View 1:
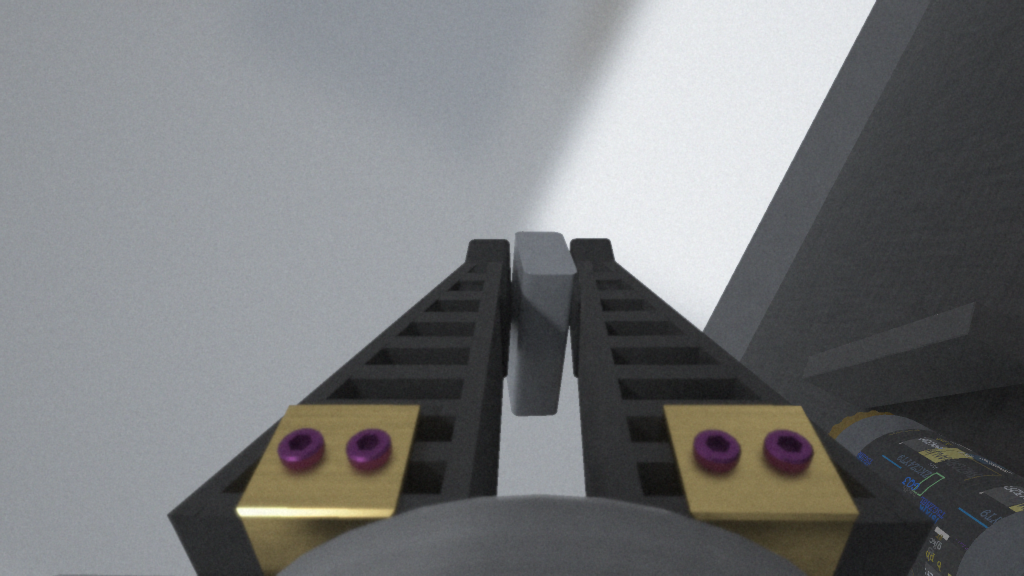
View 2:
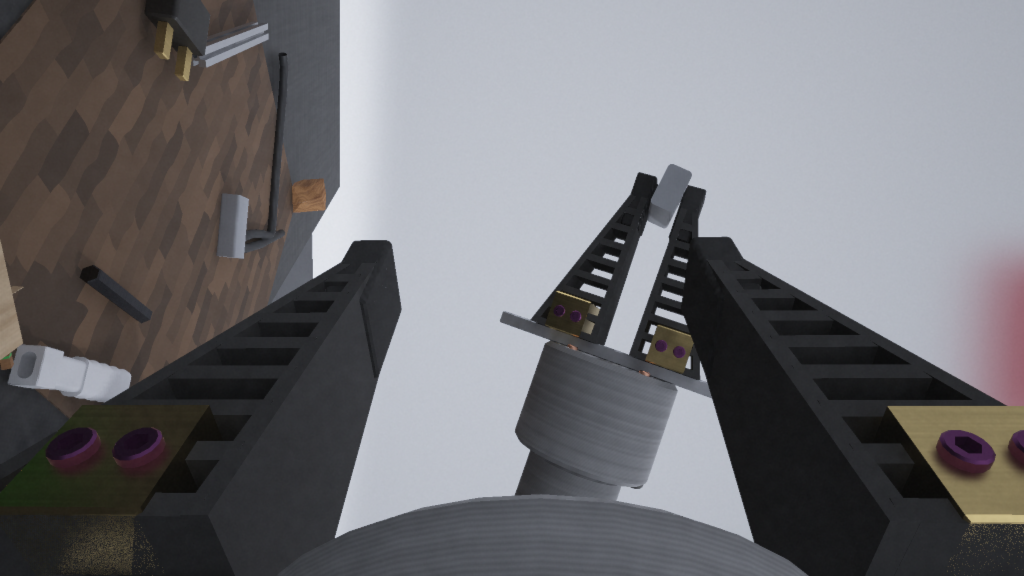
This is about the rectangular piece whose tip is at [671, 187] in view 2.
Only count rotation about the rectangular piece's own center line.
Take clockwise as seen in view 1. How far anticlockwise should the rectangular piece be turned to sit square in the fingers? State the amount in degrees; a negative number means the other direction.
-8
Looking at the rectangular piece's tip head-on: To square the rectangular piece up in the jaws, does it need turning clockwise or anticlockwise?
anticlockwise
